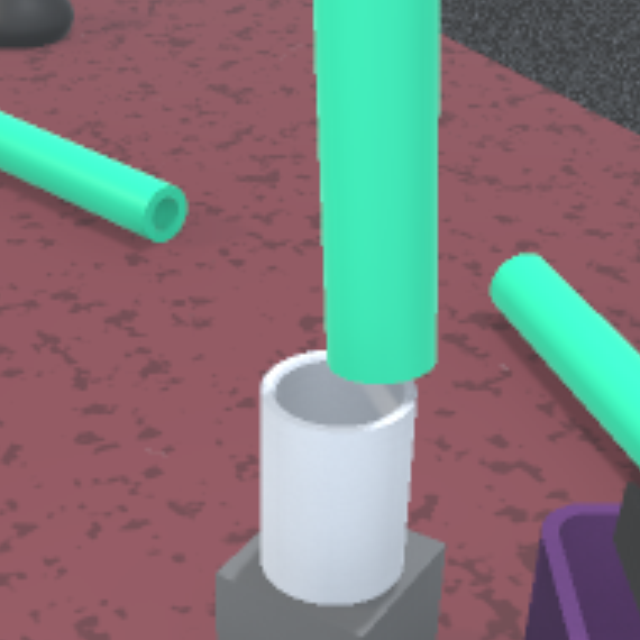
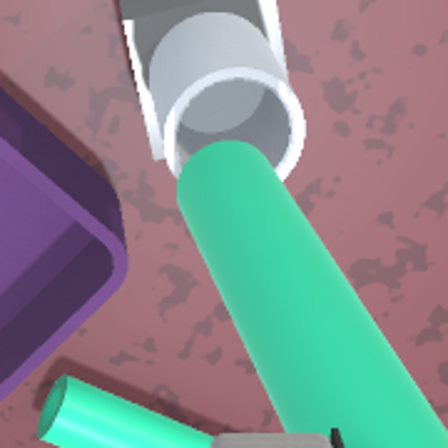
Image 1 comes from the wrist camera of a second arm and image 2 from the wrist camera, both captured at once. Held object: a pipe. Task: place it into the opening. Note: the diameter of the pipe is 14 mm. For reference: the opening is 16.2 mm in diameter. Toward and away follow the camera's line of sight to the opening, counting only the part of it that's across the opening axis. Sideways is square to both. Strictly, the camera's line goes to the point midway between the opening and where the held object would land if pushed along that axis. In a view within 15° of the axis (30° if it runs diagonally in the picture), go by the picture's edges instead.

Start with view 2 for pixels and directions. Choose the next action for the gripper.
Tilt the pipe's tail end 5.0° left and 2.4° toward the camera, pivoting on its tip. Shift the pipe 4 mm right and 6 mm toward the camera. Then slide it straight in.

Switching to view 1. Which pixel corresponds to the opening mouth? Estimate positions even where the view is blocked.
(338, 389)

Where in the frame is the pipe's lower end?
(381, 359)

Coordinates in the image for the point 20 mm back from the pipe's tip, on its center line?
(379, 210)

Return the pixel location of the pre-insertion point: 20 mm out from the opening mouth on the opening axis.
(344, 246)

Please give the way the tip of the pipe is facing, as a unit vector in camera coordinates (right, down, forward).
[0.08, 0.84, 0.53]

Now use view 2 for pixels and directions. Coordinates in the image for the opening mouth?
(234, 137)

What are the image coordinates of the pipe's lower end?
(224, 187)

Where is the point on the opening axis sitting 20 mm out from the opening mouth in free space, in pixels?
(254, 192)

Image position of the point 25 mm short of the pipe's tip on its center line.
(267, 264)

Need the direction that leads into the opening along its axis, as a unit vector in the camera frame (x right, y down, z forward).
[0.00, -0.54, 0.84]

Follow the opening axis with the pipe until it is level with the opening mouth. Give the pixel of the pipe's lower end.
(222, 180)

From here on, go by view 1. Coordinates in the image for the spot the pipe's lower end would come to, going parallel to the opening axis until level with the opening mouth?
(380, 374)
